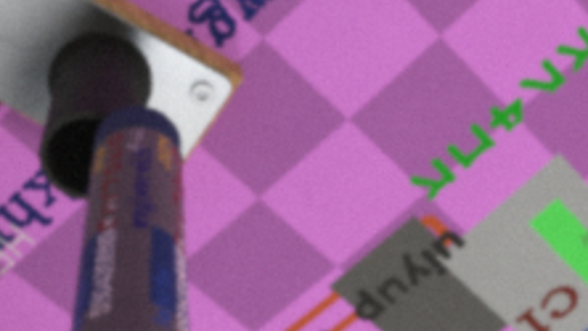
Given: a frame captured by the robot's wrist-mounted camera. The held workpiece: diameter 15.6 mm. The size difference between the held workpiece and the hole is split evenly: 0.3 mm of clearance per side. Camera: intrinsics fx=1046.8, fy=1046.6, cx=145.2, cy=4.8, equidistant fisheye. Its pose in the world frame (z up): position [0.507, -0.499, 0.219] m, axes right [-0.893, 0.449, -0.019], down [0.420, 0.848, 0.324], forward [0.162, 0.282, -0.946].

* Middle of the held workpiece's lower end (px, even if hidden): (138, 142)
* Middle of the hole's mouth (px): (89, 157)
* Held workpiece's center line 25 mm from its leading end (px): (135, 211)
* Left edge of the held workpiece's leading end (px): (101, 139)
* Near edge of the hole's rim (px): (92, 118)
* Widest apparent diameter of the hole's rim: 86 px
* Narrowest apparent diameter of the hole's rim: 76 px
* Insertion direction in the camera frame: [0.02, -0.32, 0.95]
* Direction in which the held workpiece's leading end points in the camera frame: [0.01, -0.31, 0.95]
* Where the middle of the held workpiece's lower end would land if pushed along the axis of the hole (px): (138, 133)
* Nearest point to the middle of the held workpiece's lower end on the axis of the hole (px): (87, 166)
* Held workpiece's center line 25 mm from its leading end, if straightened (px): (134, 212)
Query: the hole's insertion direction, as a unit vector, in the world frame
[0.00, 0.00, -1.00]
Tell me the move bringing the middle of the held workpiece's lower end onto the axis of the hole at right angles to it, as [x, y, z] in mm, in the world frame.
[10.5, 0.3, 0.0]
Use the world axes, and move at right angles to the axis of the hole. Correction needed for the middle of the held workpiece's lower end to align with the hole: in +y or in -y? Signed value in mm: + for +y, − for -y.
0.3
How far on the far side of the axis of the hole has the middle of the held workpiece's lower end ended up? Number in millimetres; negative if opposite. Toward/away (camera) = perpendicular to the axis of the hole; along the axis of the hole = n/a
-5.9
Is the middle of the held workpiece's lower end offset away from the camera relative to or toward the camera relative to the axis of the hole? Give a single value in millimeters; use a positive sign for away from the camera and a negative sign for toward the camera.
-5.9
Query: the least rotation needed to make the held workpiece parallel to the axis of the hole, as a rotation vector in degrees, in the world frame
[0, 1, 0]
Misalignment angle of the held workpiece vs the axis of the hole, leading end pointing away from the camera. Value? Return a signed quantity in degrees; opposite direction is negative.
1
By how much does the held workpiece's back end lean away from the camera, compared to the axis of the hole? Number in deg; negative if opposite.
-1
